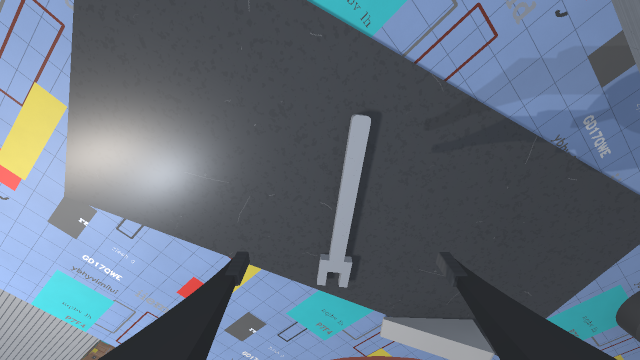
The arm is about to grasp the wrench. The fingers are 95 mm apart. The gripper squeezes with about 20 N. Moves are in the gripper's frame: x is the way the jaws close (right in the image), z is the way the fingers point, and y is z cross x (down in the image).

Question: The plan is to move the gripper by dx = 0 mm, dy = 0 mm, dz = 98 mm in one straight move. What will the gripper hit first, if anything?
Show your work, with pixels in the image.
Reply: Path of the gripper's tip: (342, 257) to (333, 183)
Height above the table: 110 mm to 13 mm
Nothing is in the way.
Answer: Nothing

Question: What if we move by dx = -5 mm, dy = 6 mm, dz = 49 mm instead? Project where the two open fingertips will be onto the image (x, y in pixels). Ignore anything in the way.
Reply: (264, 217) and (395, 217)
